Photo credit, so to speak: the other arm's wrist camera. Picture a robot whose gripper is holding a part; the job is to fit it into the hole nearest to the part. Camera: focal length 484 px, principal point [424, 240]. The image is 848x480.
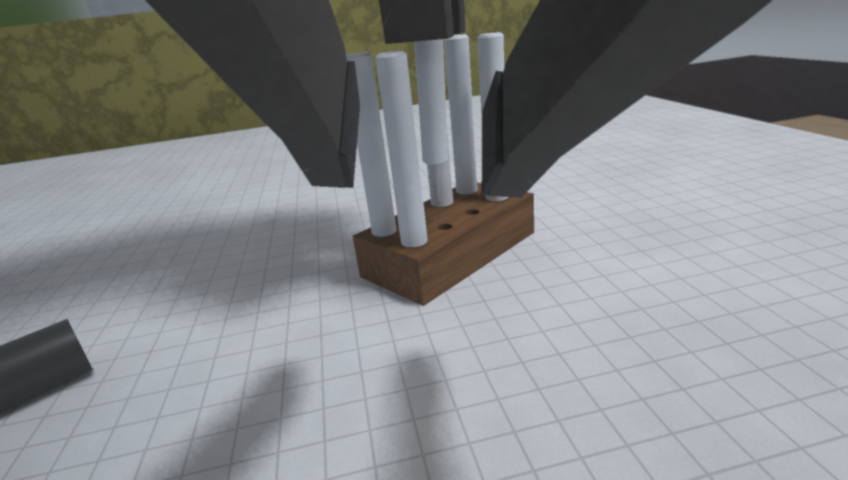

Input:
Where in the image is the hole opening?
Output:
[445, 226]
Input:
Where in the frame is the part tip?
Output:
[437, 202]
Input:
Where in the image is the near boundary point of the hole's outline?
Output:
[445, 230]
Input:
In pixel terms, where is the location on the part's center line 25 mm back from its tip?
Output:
[434, 149]
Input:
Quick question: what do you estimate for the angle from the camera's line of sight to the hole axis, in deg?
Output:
66
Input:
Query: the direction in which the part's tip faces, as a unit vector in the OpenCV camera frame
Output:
[0.06, 0.89, 0.44]
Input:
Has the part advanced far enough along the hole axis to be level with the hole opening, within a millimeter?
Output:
no
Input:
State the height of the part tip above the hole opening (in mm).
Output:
9.9
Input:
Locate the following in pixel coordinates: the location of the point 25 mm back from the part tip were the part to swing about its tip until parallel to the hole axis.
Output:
[432, 149]
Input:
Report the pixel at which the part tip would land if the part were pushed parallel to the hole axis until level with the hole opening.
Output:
[439, 222]
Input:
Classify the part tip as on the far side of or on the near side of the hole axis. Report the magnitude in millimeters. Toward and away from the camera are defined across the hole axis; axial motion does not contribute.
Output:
5.5 mm to the far side
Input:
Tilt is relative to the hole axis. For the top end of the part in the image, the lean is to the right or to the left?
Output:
right
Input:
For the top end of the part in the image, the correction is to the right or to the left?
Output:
left
